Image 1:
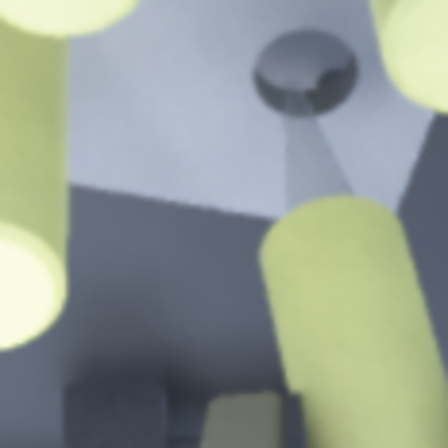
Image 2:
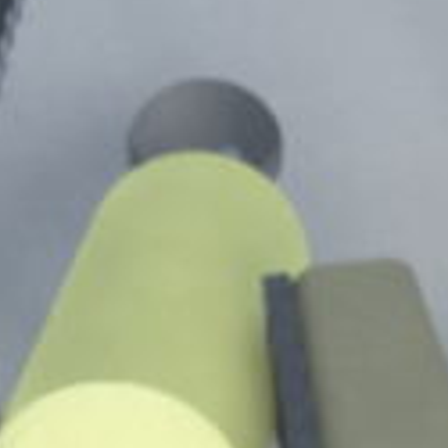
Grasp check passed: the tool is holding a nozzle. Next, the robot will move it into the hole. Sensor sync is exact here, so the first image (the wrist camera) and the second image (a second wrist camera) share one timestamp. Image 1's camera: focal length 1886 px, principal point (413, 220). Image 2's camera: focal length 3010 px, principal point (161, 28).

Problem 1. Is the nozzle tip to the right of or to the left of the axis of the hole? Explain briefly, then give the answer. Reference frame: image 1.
Tip at (290, 86), hole at (305, 74)
Gap along the axis ≈ 1.9 mm
Pushed straight in, it lands at (289, 76)
Its miss has a component of 16.7 px to the left
Scale that way ≈ 8.91 px/mm
Offset = 16.7 / 8.91 = 1.9 mm
Answer: Left
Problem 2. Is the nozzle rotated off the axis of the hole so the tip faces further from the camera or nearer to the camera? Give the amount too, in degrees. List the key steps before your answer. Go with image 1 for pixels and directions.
If it were straight, the nozzle would be seen about 34° from end-on
It's seen about 43° from end-on
Its back end leans 43 - 34 = 9° further from the camera, so its tip points nearer to the camera
Answer: 9° nearer
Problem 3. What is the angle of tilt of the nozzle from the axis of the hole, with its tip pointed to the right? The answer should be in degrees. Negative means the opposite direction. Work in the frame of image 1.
-4
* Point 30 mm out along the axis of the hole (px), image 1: (333, 239)
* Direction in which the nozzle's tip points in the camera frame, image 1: [-0.21, -0.71, 0.67]
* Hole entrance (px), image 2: (205, 150)
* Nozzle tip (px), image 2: (229, 158)
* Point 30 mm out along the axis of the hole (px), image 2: (200, 335)
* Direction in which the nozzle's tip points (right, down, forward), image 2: [0.11, -0.23, 0.97]
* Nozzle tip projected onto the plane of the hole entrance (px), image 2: (229, 148)
